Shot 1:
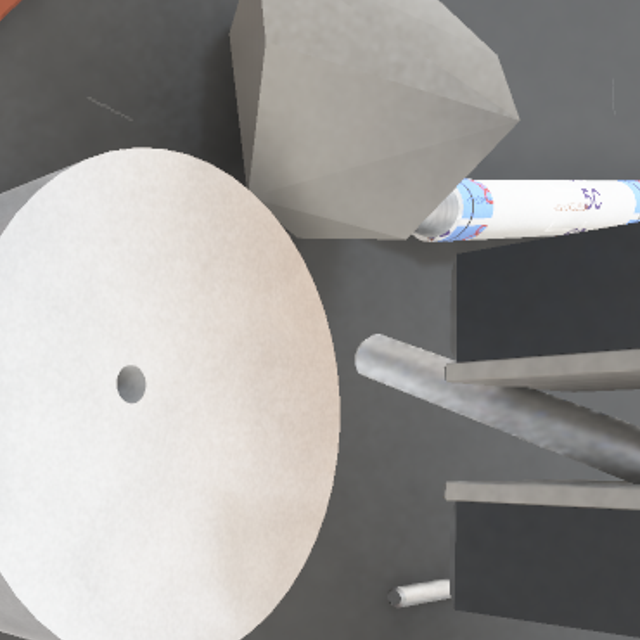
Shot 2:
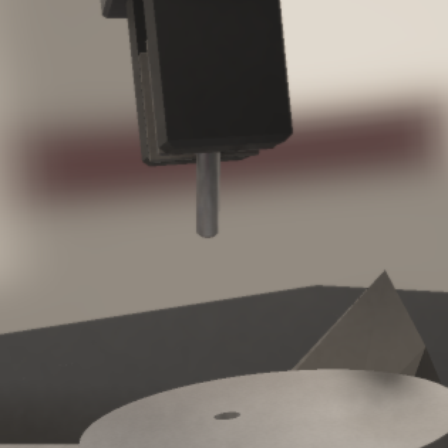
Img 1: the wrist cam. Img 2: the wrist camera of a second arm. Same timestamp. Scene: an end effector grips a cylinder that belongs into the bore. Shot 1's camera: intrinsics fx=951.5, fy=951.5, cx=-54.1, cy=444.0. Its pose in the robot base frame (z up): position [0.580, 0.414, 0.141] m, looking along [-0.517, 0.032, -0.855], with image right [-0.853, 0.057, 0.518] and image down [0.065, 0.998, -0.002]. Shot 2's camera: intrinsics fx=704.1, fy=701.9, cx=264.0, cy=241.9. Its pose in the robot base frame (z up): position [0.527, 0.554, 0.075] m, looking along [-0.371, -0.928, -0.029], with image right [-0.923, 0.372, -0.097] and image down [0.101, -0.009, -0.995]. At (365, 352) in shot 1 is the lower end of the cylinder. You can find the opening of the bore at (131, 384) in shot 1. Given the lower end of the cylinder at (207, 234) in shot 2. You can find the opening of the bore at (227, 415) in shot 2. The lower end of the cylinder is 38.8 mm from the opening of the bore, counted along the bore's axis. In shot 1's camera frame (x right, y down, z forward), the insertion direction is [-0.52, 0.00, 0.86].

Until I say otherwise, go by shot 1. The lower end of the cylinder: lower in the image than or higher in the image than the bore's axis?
higher
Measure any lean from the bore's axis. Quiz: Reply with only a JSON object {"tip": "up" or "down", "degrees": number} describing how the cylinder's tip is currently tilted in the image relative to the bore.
{"tip": "up", "degrees": 23}
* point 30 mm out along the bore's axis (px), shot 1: (300, 370)
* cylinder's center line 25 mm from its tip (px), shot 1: (588, 437)
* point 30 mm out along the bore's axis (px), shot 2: (213, 276)
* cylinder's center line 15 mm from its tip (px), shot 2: (208, 167)
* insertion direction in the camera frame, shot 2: [0.10, 0.99, 0.03]
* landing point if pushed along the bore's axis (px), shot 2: (225, 414)
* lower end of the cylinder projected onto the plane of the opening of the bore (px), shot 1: (131, 374)
